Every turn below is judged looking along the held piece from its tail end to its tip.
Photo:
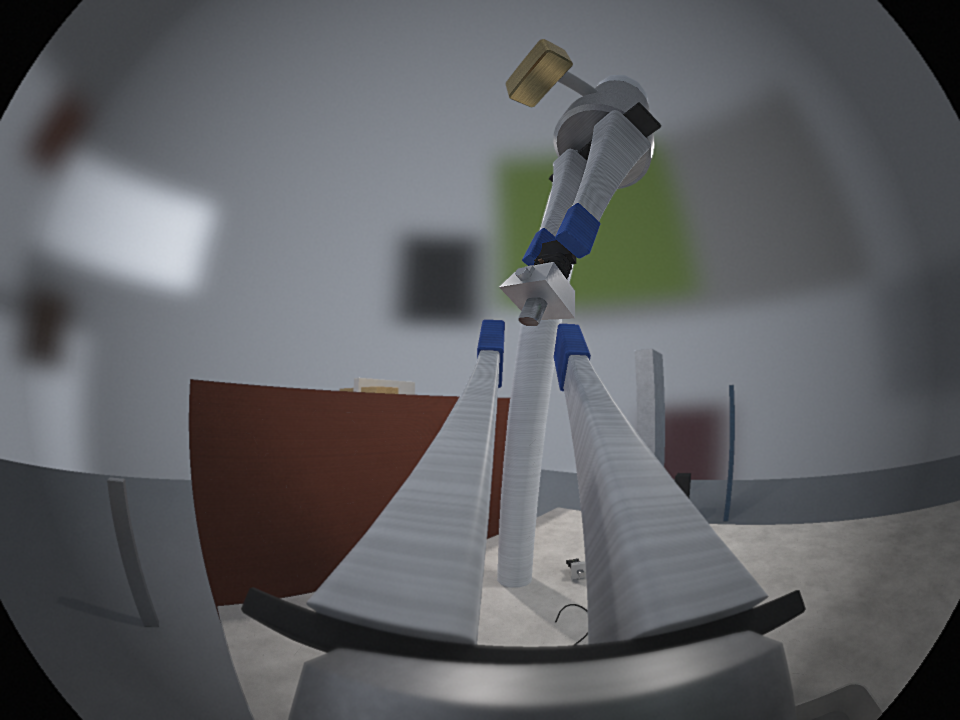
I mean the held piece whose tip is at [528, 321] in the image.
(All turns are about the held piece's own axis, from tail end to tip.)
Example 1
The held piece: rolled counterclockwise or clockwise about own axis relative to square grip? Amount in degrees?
counterclockwise, 18°

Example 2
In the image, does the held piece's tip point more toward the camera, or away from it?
toward

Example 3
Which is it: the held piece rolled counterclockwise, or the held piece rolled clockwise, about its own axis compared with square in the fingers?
counterclockwise
